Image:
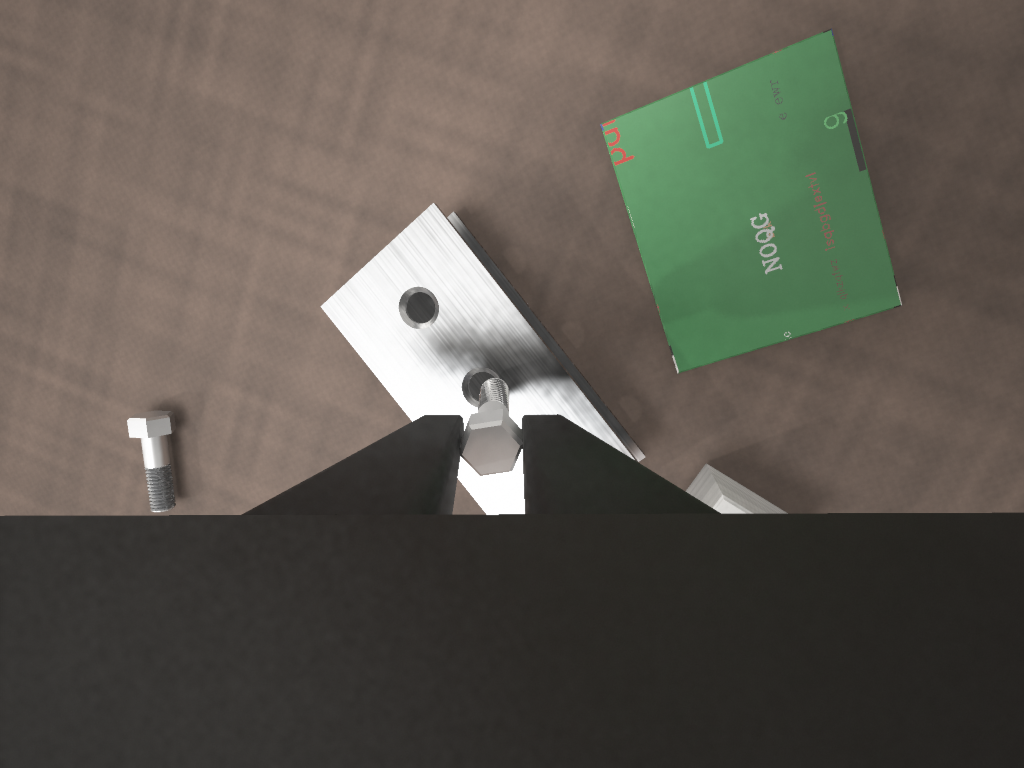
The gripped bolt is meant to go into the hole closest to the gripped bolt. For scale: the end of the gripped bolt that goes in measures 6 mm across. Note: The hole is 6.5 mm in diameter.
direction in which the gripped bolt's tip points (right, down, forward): [0.00, -0.35, 0.94]
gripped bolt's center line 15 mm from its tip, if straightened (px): (478, 407)
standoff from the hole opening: 1.8 mm
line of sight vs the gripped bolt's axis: 22°
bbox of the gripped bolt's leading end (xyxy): [480, 377, 509, 404]
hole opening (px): (482, 388)
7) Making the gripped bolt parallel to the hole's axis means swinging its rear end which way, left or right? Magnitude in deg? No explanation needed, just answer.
10° left
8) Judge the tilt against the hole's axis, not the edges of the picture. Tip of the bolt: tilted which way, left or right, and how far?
10° to the left
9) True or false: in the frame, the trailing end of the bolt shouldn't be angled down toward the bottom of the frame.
True
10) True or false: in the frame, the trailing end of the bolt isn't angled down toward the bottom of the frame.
False
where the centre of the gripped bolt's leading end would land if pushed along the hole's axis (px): (496, 389)
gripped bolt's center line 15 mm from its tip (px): (492, 421)
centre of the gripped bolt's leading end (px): (494, 390)
